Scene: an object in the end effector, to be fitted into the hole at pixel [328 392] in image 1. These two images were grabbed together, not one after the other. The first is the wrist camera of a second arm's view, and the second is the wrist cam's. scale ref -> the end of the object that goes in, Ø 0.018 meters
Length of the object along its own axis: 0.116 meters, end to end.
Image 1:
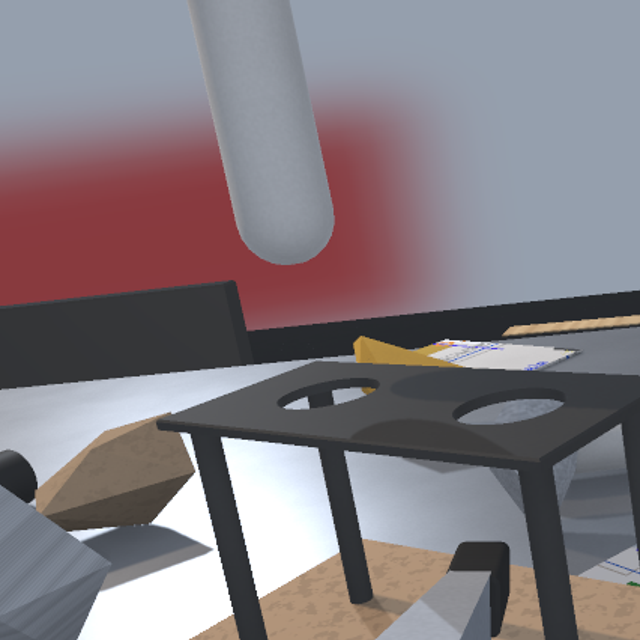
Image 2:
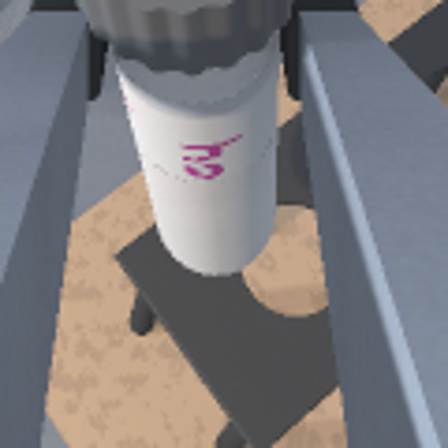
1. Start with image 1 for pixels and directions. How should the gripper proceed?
Tilt the object's tail end 8 degrees towards the camera, pivoting on its tip. Move the object 1 mm right and 15 mm towards the camera. Then push it straight in.
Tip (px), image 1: (295, 263)
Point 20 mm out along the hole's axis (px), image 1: (307, 285)
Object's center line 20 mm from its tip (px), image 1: (272, 158)
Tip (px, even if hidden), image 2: (217, 226)
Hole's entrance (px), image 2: (293, 257)
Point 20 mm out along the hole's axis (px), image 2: (312, 227)
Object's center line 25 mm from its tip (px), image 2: (212, 181)
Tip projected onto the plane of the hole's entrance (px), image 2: (203, 260)
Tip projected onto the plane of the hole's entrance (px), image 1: (318, 375)

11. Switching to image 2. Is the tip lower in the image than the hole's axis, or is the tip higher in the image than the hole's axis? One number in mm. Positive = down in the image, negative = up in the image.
+1

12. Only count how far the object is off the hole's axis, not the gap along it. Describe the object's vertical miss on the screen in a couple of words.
Too far down
